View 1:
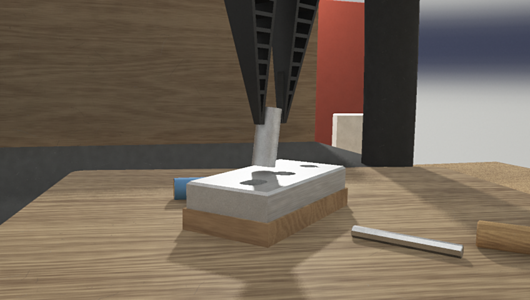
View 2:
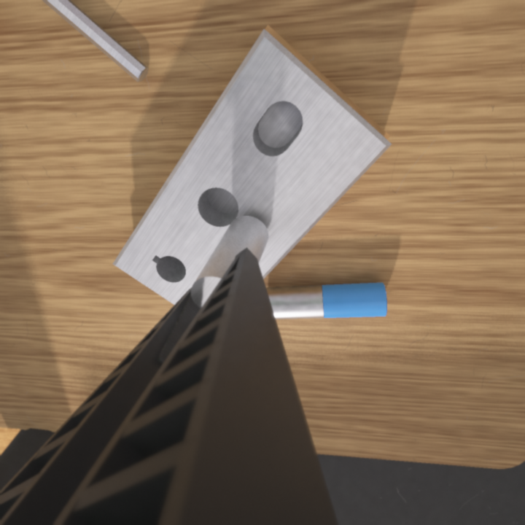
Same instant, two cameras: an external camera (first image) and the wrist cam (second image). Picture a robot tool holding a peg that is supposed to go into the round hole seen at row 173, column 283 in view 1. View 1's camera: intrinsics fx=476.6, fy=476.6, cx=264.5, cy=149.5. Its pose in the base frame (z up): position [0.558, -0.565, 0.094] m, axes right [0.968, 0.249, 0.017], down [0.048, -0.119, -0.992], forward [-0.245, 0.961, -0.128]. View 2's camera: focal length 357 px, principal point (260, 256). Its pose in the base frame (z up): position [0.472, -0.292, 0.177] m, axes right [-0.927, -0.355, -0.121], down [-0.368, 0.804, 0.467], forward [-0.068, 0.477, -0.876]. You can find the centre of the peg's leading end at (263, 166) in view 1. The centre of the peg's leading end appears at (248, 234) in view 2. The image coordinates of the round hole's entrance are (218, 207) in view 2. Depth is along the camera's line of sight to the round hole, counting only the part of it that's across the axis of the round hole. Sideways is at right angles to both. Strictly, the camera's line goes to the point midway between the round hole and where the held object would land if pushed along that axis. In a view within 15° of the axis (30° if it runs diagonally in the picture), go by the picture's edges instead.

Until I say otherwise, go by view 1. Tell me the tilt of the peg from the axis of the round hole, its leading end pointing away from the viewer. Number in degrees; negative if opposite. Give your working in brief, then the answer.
If it were straight, the peg would be seen about 81° from end-on
It's seen about 87° from end-on
Its rear end leans 87 - 81 = 6° away from the viewer, so its leading end points toward the viewer
Answer: -6
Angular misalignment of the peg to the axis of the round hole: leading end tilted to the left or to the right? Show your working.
Leading end at (263, 166)
30 mm back along its center line: (267, 126)
If it were straight, that would be at (264, 126)
The difference has a component of 3.7 px to the right
At about 1.34 px/mm, that's 3.7 / 1.34 = 2.8 mm
Its rear end leans asin(2.8 / 30) = 5° that way, so its leading end points to the left
Answer: left
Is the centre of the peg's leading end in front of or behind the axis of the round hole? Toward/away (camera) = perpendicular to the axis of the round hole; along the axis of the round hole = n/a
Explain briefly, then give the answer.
View 1: leading end at (263, 166), round hole at (283, 173)
View 2: leading end at (248, 234), round hole at (218, 207)
Let g be the gap along the axis, d the offset away from view 1's camera, and s the offset to the right in view 1
s ≈ -15.1 mm
In view 1 it looks 5.0 mm out along the axis: 0.98 g + 0.18 d = 5.0
In view 2 it looks 2.3 mm out along the axis: 0.41 g + 0.82 d + 0.39 s = 2.3
Solving: g = 3.6 mm, d = 8.2 mm
Answer: behind
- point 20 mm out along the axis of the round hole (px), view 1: (284, 146)
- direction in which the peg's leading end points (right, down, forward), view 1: [-0.11, 0.99, 0.02]
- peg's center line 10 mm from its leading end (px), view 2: (242, 246)
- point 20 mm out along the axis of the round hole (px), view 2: (206, 225)
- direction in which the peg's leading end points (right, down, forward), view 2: [0.22, -0.54, 0.81]
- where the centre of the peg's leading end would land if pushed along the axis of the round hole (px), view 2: (249, 230)
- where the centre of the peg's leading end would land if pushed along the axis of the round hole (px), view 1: (263, 171)
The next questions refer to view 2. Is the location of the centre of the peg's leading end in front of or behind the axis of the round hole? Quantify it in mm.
behind, 3.1 mm
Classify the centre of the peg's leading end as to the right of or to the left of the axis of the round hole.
right
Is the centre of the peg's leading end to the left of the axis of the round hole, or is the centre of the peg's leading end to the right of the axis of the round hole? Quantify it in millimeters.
right, 16.9 mm
